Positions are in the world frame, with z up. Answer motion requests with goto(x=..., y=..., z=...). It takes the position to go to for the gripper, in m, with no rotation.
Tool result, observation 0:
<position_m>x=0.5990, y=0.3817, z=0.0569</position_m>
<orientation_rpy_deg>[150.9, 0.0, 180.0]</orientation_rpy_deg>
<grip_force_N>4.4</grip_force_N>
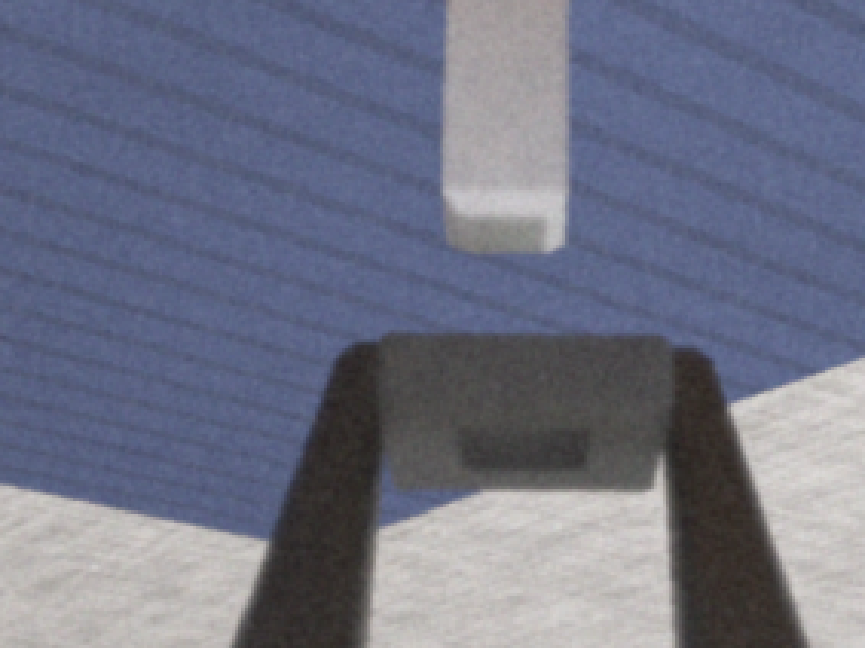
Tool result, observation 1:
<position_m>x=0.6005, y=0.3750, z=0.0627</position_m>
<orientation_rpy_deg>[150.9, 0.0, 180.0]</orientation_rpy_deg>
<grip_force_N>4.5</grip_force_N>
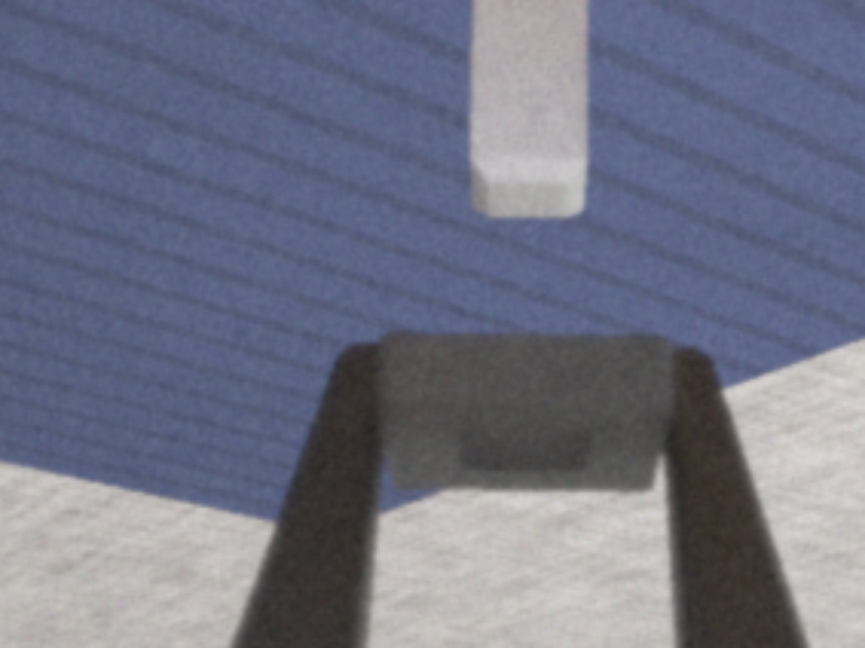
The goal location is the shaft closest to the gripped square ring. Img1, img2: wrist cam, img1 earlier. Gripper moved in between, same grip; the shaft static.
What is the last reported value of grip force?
4.5 N
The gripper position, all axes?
x=0.6005, y=0.3750, z=0.0627
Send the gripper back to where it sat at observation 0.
goto(x=0.5990, y=0.3817, z=0.0569)
